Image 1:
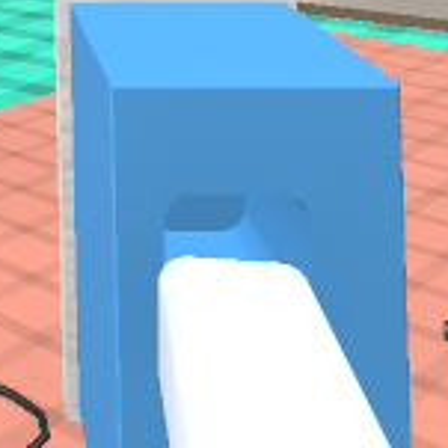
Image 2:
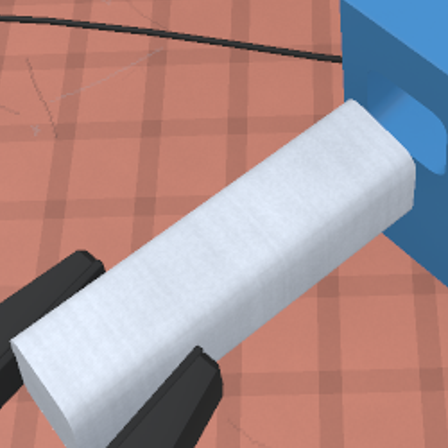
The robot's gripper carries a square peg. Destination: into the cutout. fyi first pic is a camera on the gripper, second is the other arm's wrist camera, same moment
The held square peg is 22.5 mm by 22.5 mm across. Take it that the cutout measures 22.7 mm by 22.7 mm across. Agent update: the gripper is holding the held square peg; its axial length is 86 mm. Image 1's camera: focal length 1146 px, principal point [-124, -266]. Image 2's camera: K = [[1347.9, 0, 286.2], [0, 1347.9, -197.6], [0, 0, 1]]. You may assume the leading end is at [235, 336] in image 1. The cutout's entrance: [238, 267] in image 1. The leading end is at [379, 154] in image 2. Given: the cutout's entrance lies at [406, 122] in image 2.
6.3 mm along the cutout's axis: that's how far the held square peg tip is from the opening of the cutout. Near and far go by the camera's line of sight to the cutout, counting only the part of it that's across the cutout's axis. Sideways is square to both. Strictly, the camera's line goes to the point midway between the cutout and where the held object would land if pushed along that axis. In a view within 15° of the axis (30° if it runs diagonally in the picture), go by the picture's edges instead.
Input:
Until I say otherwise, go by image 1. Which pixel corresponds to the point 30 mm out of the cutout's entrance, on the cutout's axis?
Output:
[295, 366]

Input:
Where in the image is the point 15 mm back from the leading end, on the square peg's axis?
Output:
[249, 384]

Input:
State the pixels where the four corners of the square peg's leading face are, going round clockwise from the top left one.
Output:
[157, 254], [311, 265], [314, 421], [159, 406]

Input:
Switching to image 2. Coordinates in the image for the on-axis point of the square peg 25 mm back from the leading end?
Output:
[292, 219]

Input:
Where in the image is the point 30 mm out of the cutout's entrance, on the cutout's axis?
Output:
[311, 214]

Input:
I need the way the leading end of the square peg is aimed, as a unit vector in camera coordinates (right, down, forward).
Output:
[0.77, -0.43, 0.47]

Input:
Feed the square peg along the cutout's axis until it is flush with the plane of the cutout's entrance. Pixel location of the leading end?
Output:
[398, 136]

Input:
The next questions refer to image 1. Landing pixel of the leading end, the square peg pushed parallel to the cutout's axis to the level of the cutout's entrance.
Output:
[225, 316]

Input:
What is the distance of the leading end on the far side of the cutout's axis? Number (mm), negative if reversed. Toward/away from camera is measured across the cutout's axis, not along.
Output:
5.9

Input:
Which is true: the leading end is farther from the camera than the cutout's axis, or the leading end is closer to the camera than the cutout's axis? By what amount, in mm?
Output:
5.9 mm farther

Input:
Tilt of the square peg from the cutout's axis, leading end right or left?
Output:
right

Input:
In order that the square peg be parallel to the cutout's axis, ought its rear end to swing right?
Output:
yes

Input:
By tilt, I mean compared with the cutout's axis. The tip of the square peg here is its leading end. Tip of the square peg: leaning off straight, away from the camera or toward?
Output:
Away

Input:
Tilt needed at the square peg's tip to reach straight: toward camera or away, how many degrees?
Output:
Toward, 5°

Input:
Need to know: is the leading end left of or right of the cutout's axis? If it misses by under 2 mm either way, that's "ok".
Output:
left

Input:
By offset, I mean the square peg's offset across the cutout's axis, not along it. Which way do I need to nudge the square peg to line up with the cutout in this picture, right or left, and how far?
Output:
Right, 5.5 mm

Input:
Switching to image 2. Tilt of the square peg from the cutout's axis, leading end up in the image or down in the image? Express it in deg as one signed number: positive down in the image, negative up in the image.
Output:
7

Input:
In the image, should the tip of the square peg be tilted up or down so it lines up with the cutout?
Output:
up

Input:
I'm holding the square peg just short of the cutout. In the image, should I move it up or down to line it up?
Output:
up

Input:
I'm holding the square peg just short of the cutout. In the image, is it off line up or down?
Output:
down
